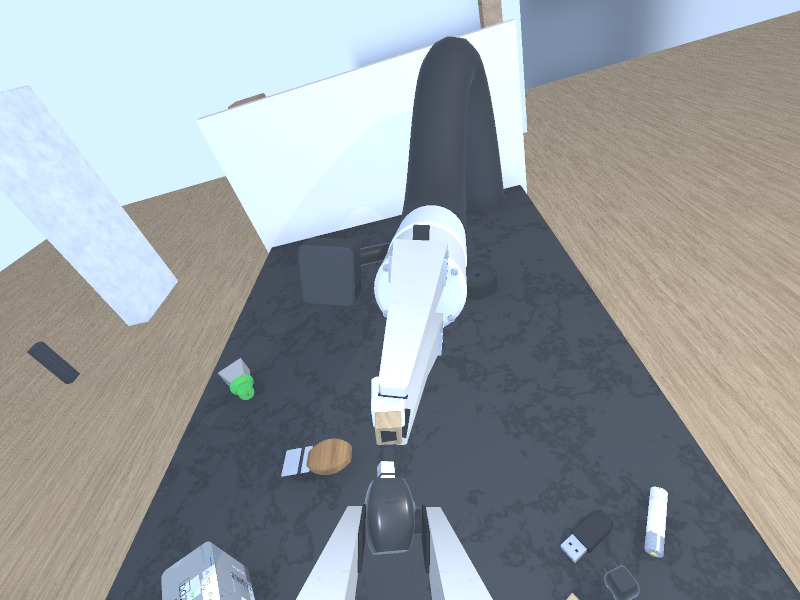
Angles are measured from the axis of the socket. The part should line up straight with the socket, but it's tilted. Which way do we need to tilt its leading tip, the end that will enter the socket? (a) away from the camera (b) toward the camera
a
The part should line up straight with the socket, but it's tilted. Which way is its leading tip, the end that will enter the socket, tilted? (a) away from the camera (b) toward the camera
b
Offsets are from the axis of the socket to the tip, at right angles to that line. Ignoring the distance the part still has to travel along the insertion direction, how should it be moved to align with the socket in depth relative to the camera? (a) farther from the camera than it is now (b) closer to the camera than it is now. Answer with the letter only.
a
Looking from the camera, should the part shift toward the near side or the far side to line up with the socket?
Far side
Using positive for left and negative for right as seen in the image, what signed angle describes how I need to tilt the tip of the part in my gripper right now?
-3°
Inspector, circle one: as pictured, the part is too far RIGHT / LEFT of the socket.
Left
